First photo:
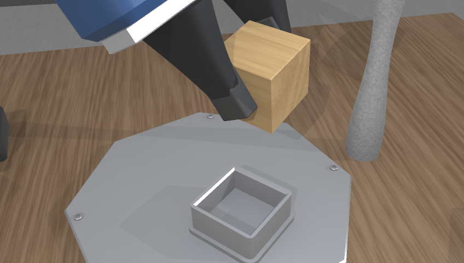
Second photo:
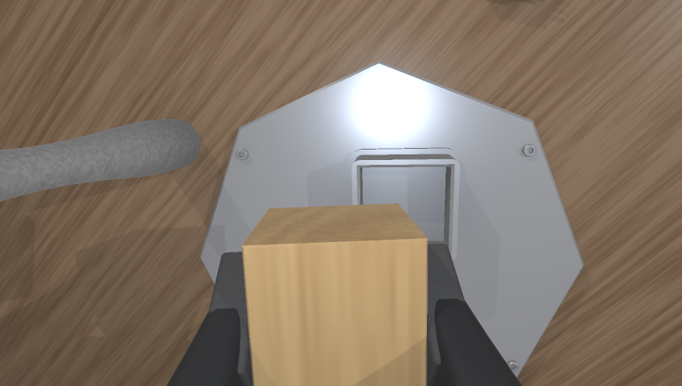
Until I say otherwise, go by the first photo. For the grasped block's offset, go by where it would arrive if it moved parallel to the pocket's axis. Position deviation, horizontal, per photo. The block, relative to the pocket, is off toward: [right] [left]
Right
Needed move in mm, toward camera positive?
15.3 mm
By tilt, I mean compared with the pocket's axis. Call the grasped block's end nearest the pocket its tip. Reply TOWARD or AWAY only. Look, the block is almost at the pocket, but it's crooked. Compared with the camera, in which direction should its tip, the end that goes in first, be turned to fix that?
TOWARD
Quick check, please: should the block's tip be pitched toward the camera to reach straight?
Yes
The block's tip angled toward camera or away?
away
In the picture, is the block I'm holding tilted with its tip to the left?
No
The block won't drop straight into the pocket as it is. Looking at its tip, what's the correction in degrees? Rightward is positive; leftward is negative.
-3°
